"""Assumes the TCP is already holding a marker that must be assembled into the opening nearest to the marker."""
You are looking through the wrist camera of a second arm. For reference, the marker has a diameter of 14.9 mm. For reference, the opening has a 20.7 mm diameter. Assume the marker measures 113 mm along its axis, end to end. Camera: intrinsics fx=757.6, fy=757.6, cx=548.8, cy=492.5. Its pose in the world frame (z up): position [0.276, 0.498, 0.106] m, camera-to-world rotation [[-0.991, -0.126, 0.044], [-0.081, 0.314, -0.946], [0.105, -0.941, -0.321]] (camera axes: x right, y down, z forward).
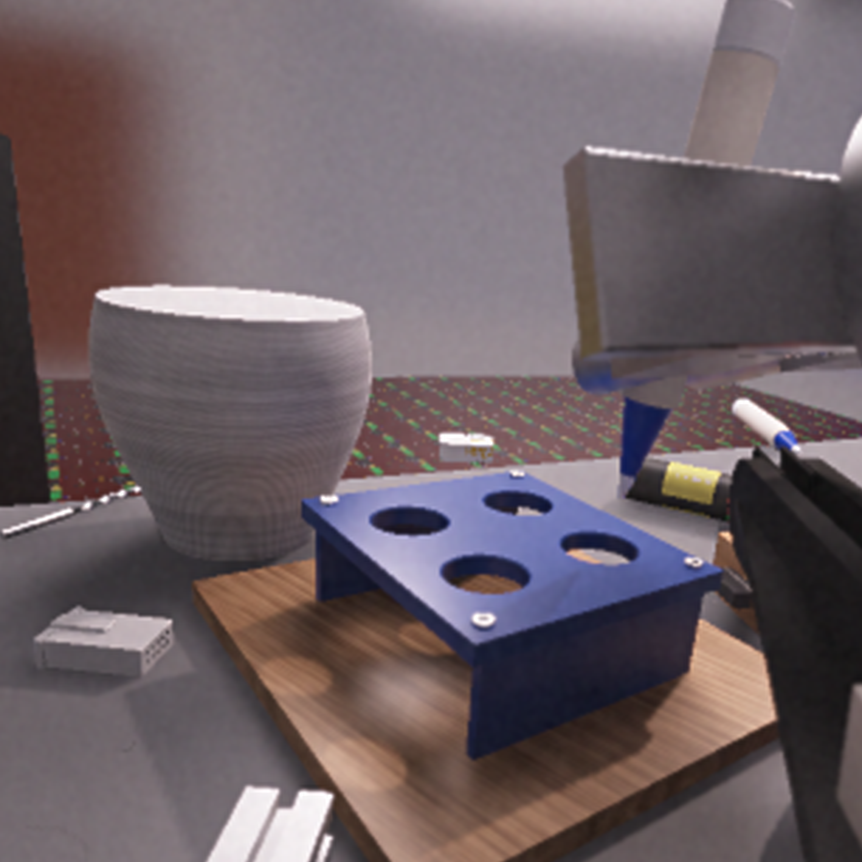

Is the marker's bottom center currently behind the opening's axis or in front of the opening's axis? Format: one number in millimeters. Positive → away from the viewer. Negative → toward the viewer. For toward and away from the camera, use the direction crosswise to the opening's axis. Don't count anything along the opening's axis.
+0.6

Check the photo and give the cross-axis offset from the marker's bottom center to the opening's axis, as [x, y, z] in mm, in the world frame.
[3.8, 0.5, 0.0]

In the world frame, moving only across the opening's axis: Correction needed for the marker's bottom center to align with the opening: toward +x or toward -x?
+x

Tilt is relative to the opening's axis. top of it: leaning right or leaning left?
right

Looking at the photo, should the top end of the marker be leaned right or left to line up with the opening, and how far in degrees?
Left, 7°

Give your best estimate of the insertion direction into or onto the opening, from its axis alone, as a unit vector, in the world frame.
[0.00, 0.00, -1.00]
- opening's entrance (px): (599, 547)
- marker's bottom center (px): (621, 498)
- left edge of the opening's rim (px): (561, 541)
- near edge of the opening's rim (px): (597, 562)
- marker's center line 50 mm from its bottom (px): (676, 304)
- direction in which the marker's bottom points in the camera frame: [-0.23, 0.92, 0.32]
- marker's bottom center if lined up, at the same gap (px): (606, 496)
